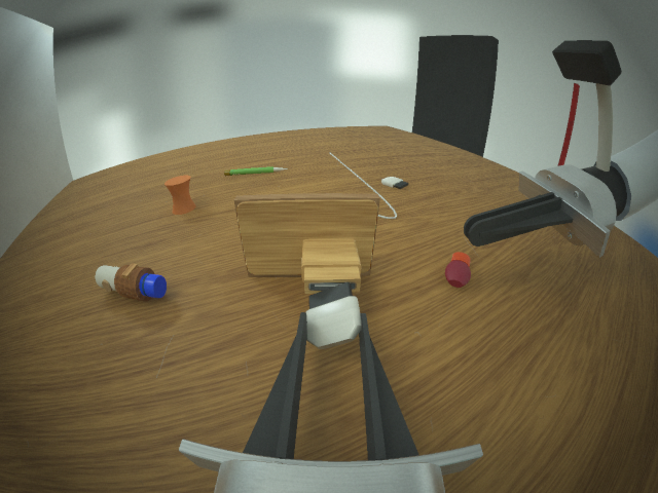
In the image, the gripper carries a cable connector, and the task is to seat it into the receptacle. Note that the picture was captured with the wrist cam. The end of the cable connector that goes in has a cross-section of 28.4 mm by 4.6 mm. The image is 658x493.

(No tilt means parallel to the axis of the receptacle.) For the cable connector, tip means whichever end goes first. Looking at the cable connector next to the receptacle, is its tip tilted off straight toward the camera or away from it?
Its tip is tilted off toward the camera.

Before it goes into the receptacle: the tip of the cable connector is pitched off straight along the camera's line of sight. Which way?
Toward the lens

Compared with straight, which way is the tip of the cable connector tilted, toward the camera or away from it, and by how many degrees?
Toward the camera, 12°

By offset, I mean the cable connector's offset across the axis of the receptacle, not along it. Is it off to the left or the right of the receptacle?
left

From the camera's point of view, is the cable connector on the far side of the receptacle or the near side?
The far side

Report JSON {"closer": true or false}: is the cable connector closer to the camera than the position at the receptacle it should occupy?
{"closer": false}

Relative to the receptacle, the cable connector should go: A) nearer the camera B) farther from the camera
A

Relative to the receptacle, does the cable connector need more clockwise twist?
Yes.

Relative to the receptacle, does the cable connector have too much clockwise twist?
No.

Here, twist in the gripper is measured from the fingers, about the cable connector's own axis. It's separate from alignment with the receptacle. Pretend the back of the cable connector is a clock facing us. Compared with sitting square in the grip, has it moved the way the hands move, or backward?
It has moved backward, 26°.

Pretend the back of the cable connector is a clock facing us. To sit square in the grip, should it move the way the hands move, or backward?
It should move the way the hands move, 26°.

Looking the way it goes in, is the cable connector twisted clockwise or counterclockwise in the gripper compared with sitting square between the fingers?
It's twisted counterclockwise in the gripper.
